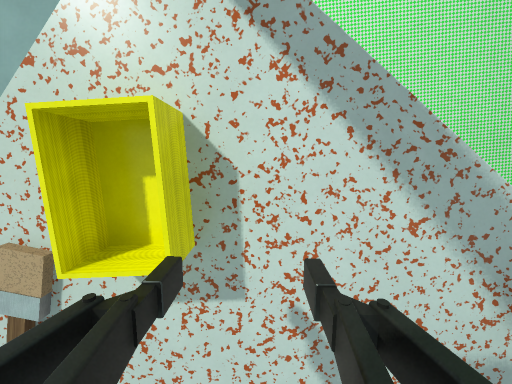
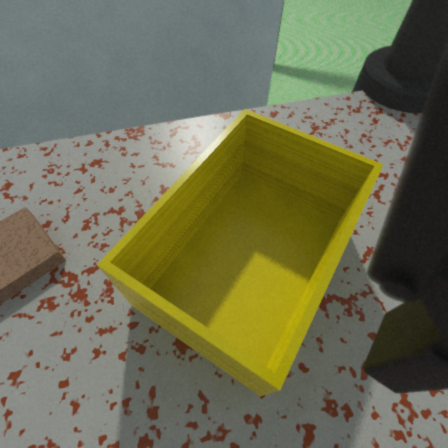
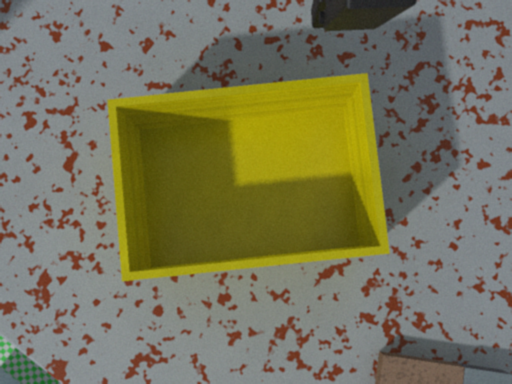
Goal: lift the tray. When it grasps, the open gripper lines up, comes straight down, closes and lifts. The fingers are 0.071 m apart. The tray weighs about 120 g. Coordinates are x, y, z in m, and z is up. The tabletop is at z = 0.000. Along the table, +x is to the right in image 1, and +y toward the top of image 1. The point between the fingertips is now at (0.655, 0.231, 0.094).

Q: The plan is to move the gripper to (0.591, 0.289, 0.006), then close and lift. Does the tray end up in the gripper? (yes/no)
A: yes

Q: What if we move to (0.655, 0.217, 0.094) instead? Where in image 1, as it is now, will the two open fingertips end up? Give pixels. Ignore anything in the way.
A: (184, 293) and (302, 295)

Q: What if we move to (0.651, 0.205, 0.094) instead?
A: (178, 311) and (295, 314)
